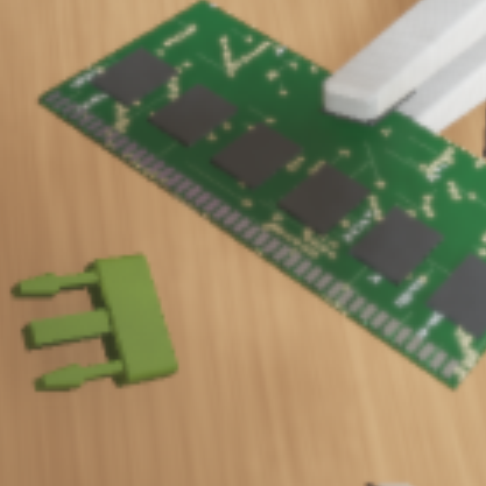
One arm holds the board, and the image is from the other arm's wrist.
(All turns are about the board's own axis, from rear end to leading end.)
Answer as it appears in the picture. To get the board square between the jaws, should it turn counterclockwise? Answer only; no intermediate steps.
yes
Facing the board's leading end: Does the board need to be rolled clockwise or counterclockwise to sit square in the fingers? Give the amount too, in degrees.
counterclockwise, 18°
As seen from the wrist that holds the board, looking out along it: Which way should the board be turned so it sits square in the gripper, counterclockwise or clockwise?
clockwise
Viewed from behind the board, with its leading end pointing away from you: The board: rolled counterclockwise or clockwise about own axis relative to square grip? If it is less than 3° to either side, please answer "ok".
counterclockwise
